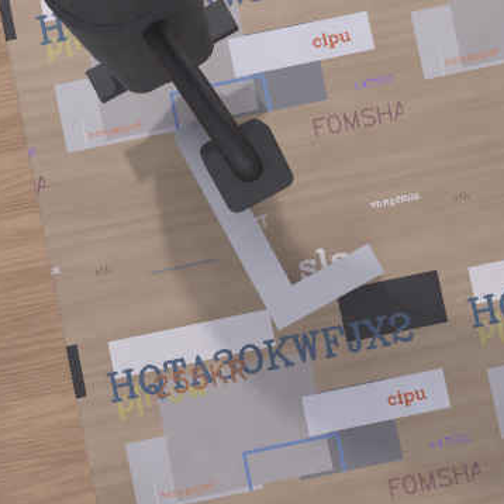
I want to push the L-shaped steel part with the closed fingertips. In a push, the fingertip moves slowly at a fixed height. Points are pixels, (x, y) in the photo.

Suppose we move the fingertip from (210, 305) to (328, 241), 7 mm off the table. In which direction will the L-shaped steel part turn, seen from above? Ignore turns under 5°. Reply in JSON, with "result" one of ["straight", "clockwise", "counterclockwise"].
{"result": "counterclockwise"}

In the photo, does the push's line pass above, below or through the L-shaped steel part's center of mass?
Below it

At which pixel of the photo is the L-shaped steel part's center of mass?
(267, 240)

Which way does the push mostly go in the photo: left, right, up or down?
right
